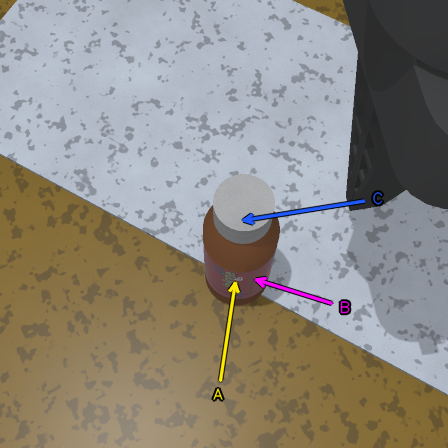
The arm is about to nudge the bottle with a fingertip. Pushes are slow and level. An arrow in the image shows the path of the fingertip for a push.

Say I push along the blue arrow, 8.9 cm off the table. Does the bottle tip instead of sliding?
Yes
